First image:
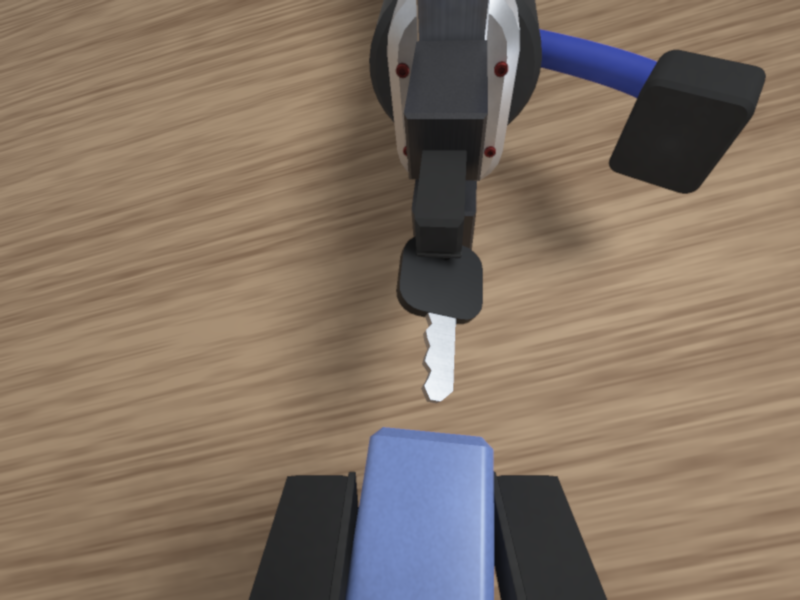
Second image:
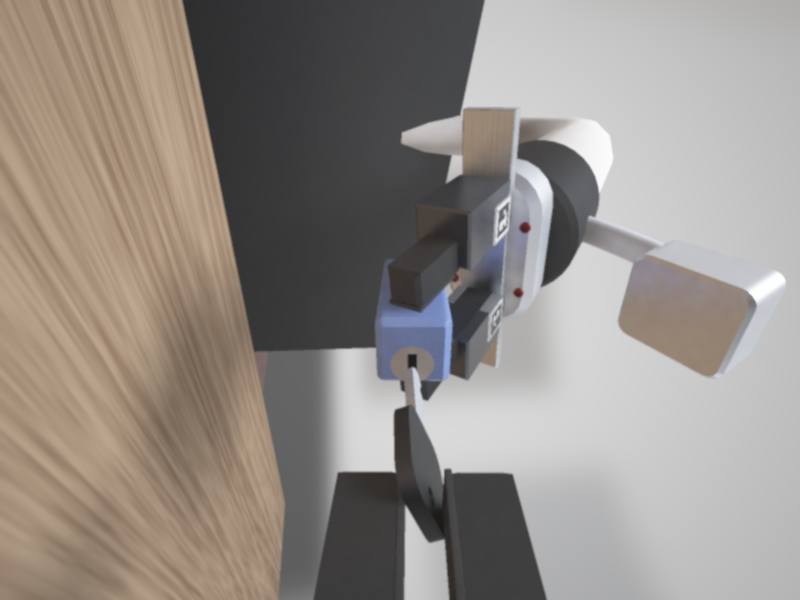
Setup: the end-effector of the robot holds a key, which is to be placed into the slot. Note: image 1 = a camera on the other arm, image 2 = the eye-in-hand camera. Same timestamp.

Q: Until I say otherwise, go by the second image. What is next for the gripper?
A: Tilt the key's back end 3° left, pivoting on its tip. Turn it 21° clockwise, as seen from its back end. Move the key 4.0 mm farther from the camera. Then slide it straight in.
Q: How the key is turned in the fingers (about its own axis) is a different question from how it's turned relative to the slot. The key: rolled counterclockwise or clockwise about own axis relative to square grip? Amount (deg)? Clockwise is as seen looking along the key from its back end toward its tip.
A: 21° counterclockwise
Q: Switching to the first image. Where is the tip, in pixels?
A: (433, 401)
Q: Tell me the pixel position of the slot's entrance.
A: (413, 440)
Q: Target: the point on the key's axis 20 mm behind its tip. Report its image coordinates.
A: (438, 326)
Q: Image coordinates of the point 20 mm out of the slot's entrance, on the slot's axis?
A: (421, 360)
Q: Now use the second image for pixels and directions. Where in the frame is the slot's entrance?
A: (412, 364)
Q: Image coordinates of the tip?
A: (412, 373)
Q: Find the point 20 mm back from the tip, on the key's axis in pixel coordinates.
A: (416, 421)
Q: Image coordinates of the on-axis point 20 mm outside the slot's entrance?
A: (412, 406)
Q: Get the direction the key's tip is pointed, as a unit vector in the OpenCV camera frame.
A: [-0.04, -0.46, 0.89]
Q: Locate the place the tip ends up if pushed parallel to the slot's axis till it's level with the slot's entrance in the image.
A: (412, 355)
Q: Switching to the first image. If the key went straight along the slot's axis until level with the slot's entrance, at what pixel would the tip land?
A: (430, 442)
